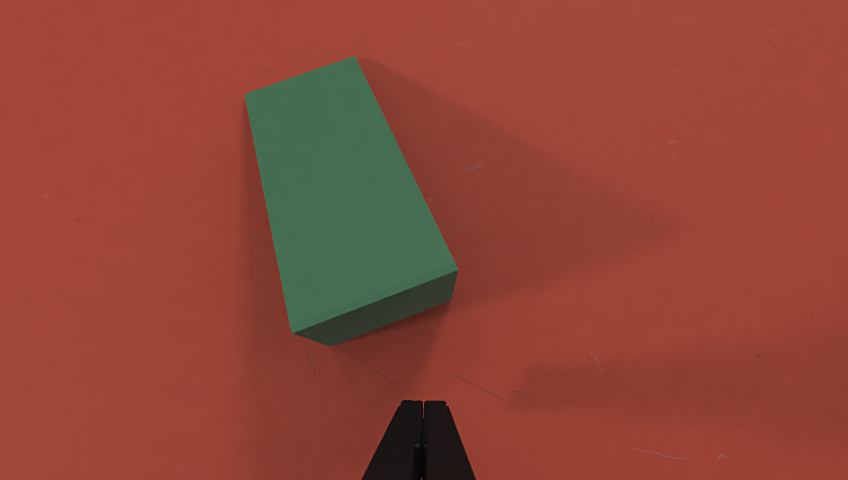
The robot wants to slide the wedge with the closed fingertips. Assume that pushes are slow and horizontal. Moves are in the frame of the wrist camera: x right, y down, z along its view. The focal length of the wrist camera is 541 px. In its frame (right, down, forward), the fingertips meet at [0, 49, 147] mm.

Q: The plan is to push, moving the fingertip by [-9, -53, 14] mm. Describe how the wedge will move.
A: It slides, and turns counterclockwise by about 10° (seen from above).
